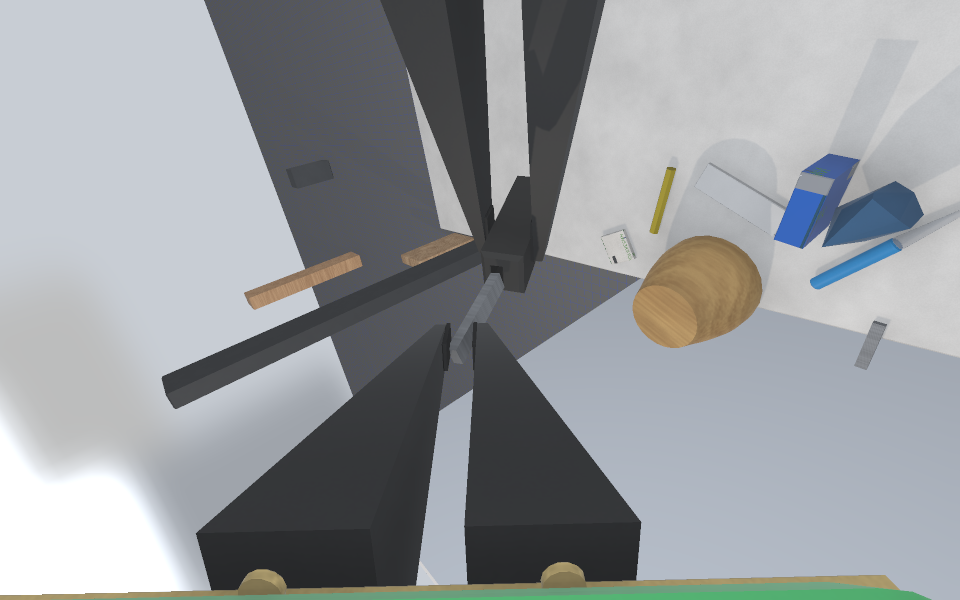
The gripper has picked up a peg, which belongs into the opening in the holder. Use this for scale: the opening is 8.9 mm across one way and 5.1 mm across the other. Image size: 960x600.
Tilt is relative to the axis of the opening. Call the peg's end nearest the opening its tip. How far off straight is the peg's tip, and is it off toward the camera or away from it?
4°, toward the camera
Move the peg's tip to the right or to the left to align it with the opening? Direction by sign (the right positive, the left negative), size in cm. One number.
-0.13
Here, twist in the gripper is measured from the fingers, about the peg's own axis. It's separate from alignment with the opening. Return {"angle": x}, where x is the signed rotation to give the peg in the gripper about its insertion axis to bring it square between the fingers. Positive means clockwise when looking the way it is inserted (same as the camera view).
{"angle": 17}
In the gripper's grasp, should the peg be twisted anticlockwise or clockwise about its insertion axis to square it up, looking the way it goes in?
Clockwise
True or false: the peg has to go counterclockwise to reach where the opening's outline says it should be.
False.
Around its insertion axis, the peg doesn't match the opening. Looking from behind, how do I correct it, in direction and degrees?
Clockwise by 13°
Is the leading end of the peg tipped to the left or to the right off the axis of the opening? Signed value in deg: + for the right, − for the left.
5
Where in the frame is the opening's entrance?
(496, 274)
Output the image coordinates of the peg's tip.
(497, 279)
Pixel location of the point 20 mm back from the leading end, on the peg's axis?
(478, 314)
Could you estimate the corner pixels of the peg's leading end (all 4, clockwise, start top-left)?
(490, 272), (499, 273), (504, 287), (496, 286)
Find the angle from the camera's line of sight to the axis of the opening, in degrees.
45
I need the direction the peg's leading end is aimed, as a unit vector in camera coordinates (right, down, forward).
[0.40, -0.69, 0.60]
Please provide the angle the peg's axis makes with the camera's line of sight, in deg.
50
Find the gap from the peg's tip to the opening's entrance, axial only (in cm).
0.35
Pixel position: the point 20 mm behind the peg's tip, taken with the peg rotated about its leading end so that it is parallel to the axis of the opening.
(483, 313)
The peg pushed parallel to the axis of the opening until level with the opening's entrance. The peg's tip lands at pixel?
(499, 274)
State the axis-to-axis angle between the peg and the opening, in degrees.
6
